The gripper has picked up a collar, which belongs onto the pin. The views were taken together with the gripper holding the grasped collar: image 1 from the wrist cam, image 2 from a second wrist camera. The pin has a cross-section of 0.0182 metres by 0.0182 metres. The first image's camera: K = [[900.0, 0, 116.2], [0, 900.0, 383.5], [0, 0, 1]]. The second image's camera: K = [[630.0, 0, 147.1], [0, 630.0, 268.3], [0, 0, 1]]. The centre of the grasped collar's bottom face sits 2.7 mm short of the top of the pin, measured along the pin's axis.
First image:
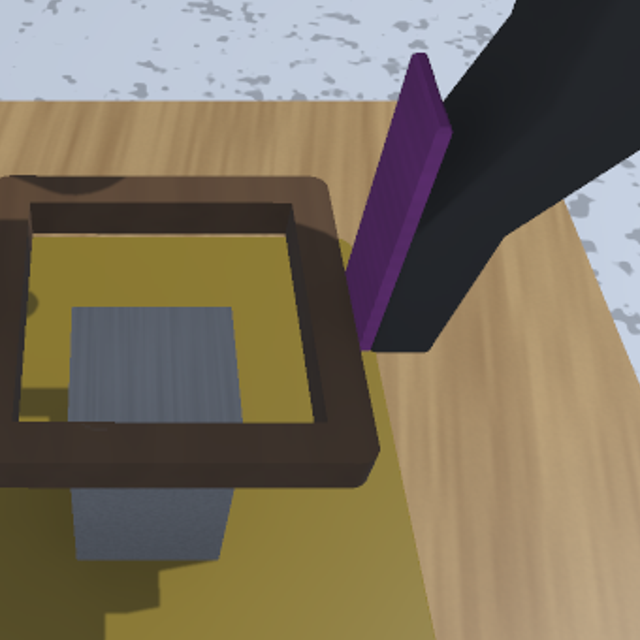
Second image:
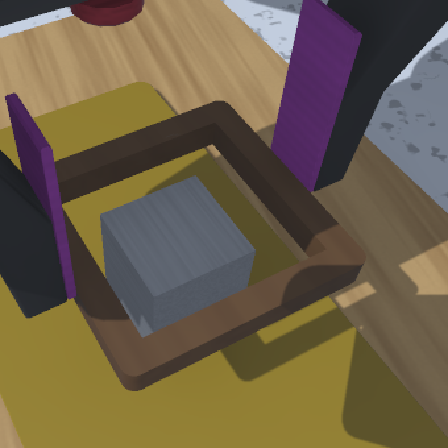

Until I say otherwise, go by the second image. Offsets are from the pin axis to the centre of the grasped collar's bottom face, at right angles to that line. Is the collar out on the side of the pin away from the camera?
No
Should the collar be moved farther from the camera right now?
Yes
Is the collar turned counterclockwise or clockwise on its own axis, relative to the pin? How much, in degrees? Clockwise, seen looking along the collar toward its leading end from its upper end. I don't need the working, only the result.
0 degrees
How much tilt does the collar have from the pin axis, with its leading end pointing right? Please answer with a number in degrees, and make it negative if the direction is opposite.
0
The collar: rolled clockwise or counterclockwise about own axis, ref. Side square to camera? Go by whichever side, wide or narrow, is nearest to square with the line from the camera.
Counterclockwise
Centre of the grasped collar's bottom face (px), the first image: (162, 332)
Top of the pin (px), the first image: (153, 370)
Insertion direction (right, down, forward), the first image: [0.00, 0.58, 0.82]
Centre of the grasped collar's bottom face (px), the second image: (181, 237)
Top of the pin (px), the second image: (176, 231)
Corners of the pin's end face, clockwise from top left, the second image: (99, 214), (195, 175), (255, 250), (153, 297)
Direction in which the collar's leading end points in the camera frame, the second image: [0.00, 0.57, 0.82]
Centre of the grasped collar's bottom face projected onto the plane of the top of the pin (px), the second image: (180, 248)
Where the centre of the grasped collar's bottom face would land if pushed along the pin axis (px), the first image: (161, 347)
